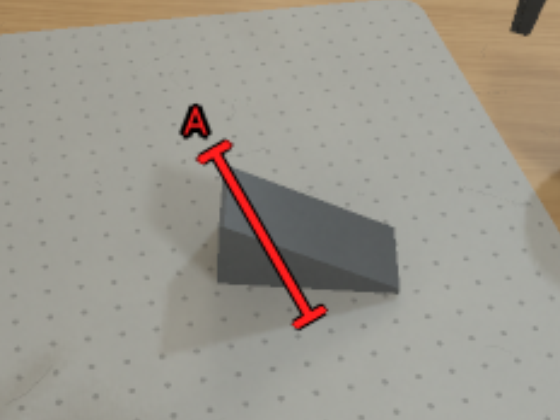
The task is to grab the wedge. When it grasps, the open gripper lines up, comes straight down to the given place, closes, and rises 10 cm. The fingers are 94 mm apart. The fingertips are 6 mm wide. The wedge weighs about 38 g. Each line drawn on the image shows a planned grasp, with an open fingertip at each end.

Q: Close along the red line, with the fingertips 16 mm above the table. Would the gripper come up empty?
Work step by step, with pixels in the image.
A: Open fingertips: (214, 152) and (309, 317)
Way in: clear.
The fingers overlap it by 15 mm from their tips.
Width at the pads: 38 mm
Once gripped, the pads press on it about 25° from head-on.
Weight: about 38 g
Center of mass: (285, 237), 12 mm horizontally from the middle of where it's gripped
The pads can hold that.
Answer: No.
